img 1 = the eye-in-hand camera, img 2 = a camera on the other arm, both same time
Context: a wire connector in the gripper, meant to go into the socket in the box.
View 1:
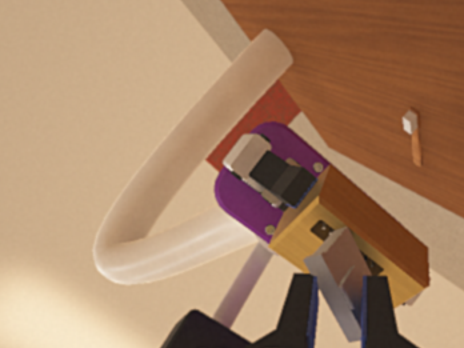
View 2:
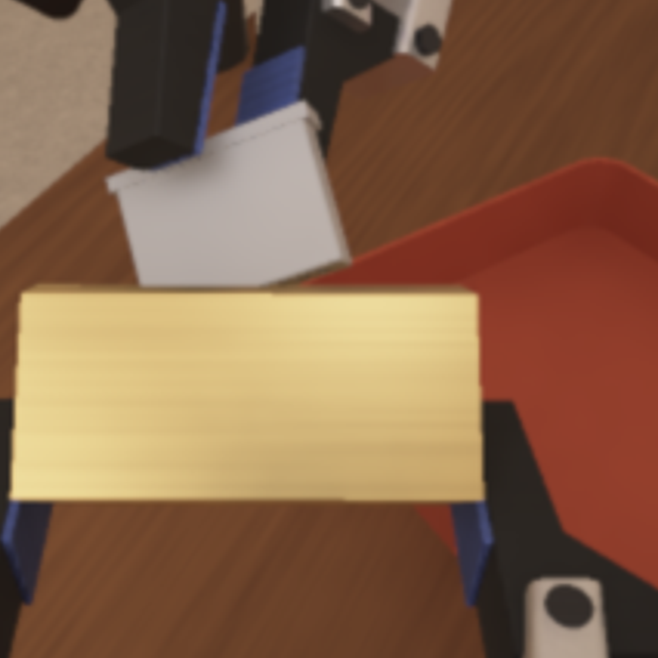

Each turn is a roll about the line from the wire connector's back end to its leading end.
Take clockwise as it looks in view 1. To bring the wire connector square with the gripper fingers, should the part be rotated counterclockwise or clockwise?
Clockwise
